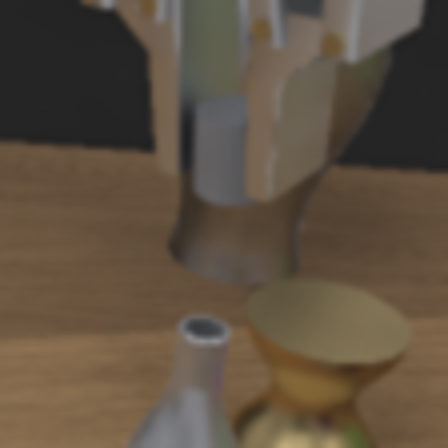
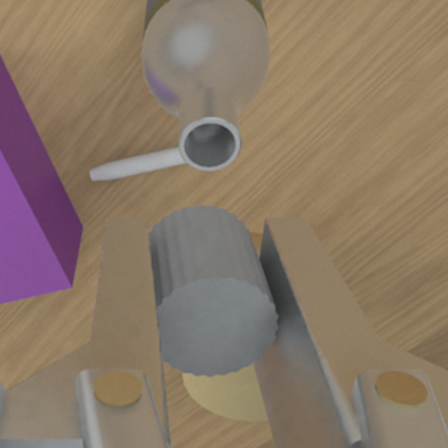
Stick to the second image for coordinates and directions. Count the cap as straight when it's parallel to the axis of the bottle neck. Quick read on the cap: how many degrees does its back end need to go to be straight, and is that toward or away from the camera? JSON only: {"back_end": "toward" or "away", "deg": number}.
{"back_end": "away", "deg": 5}

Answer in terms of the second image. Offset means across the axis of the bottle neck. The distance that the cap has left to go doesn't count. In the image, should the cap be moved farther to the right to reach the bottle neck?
Yes

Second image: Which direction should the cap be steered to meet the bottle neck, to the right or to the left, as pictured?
It should be steered to the right.

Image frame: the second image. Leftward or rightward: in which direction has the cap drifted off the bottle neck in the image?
Leftward

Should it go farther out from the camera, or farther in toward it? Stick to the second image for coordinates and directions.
Farther out from the camera, 3.4 mm.

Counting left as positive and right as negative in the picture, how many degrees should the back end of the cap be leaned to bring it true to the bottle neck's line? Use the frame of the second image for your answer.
6°

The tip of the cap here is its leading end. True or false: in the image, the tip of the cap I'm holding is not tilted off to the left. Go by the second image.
False

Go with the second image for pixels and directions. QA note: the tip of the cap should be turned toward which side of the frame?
Right
